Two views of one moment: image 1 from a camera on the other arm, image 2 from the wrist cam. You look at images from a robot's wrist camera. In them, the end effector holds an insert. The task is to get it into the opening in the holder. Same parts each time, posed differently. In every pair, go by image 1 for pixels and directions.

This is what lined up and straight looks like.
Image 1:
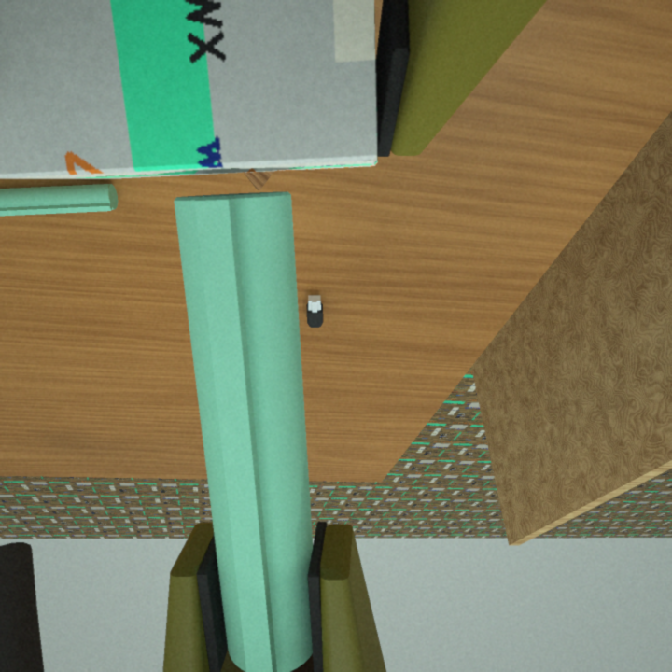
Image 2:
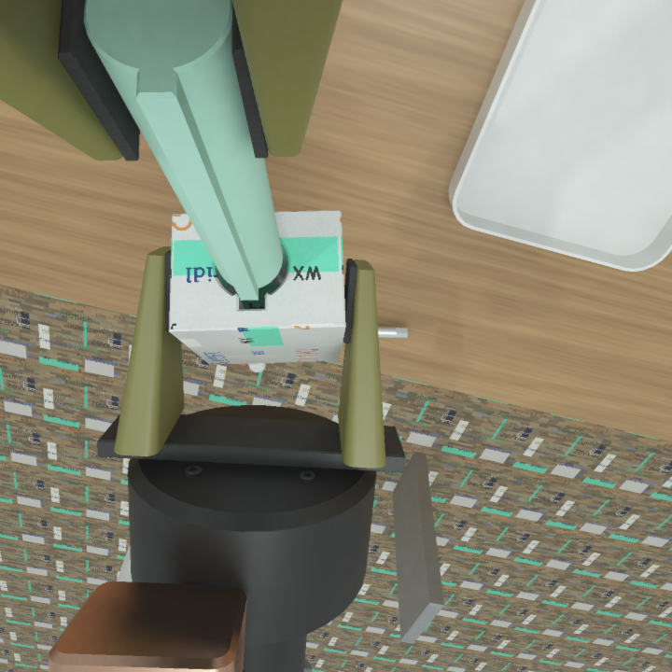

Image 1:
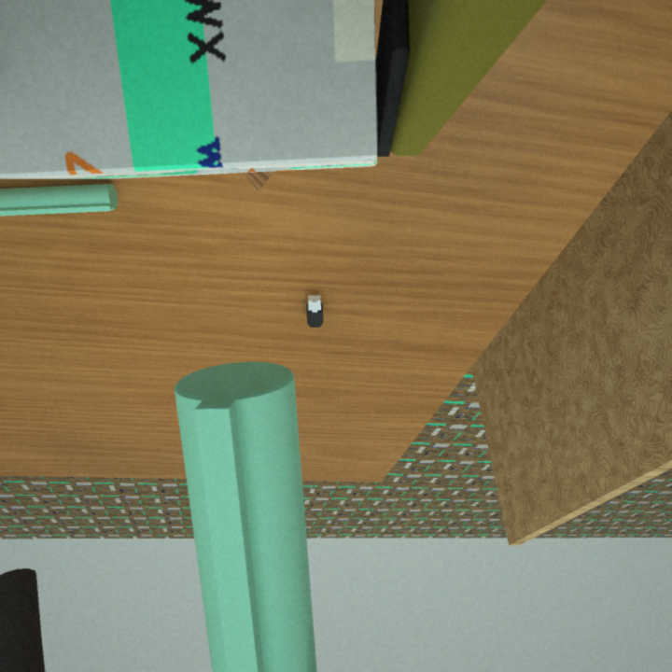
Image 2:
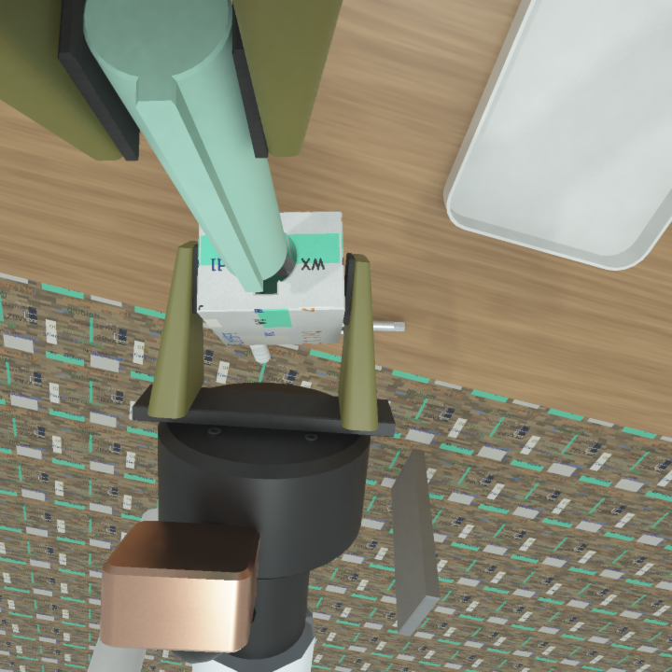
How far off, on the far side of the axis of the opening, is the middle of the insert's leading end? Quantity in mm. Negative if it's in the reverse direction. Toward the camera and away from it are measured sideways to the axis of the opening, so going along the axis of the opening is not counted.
-9.7
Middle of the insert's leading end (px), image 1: (234, 377)
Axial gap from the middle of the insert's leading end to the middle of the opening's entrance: 30.3 mm

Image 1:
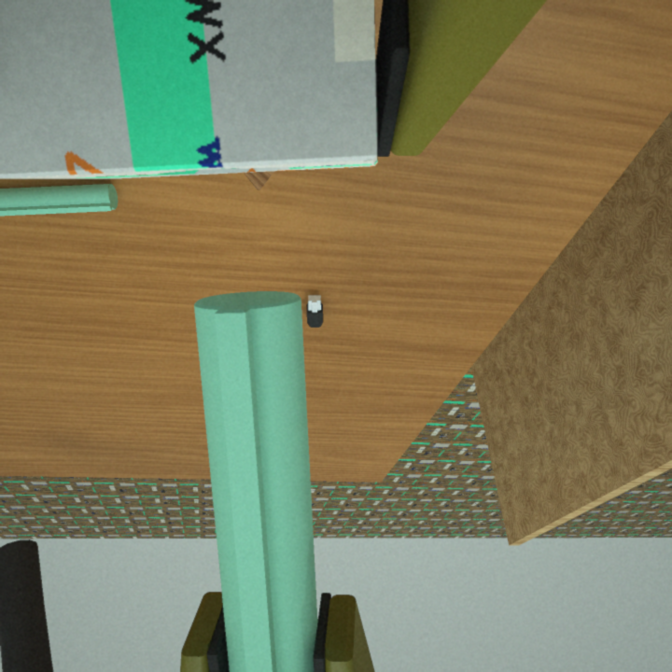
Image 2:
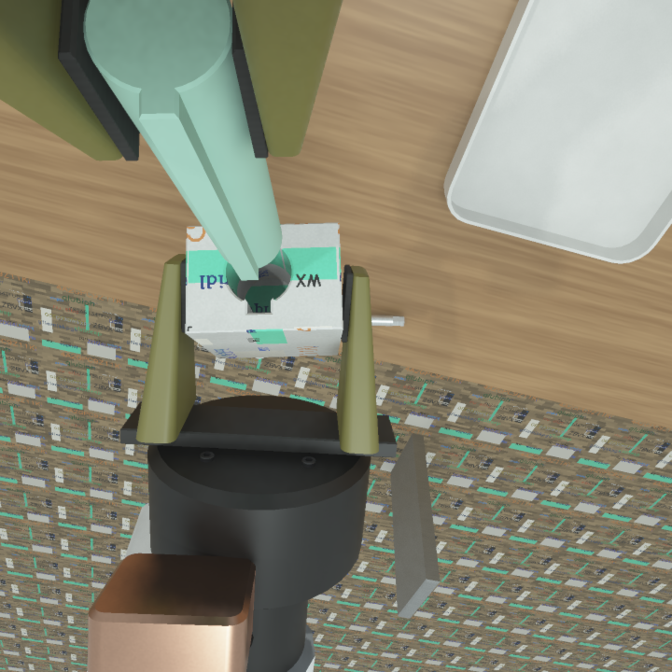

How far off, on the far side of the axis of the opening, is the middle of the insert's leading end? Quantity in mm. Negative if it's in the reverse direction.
3.0
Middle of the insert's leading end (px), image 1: (248, 298)
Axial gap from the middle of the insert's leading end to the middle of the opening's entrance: 20.7 mm

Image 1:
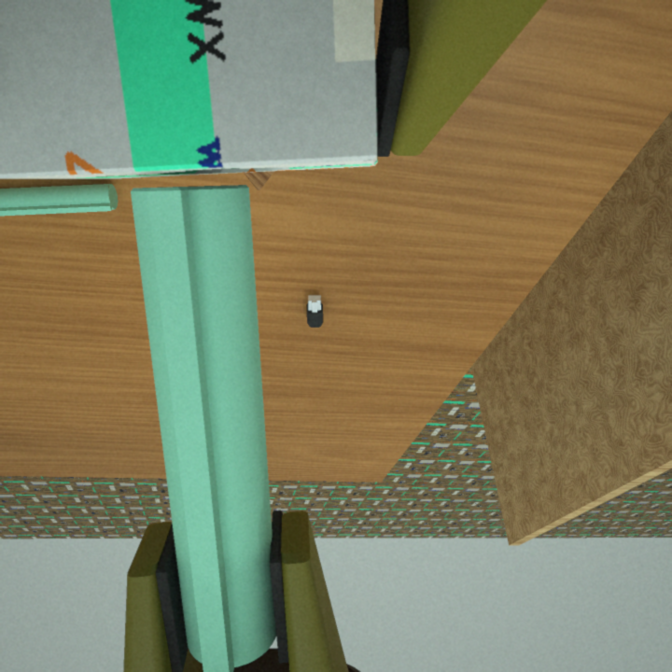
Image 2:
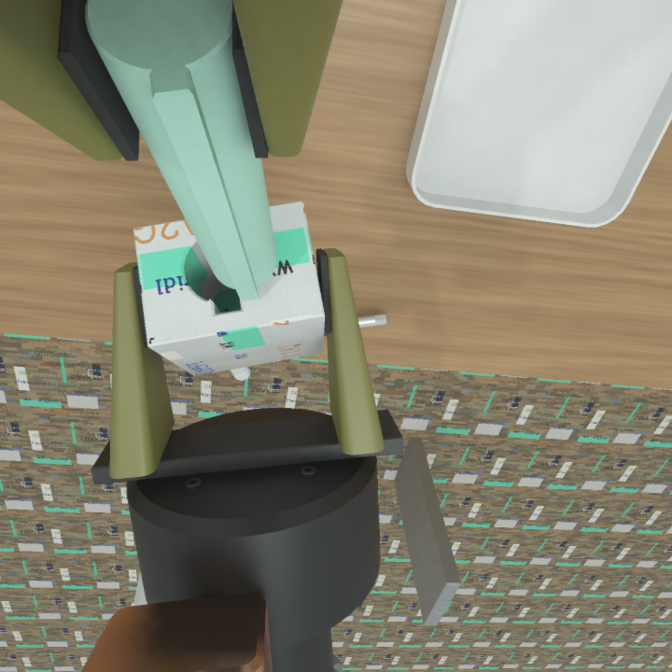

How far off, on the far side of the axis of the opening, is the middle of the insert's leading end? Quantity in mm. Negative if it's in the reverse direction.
2.0
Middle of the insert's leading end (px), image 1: (190, 186)
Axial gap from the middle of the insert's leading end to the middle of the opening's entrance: 2.0 mm

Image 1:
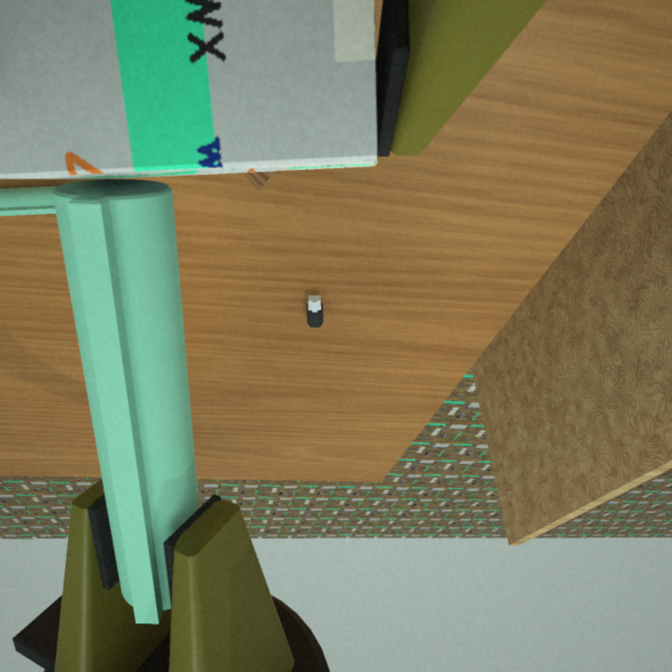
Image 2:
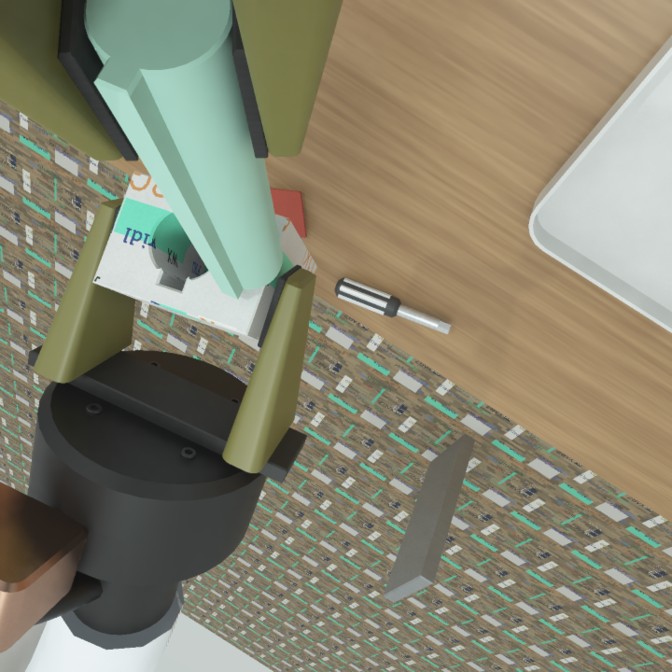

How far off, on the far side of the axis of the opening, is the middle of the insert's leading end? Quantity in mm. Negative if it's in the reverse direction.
7.9
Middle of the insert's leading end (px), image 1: (113, 187)
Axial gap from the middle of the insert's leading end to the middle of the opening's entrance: 1.6 mm
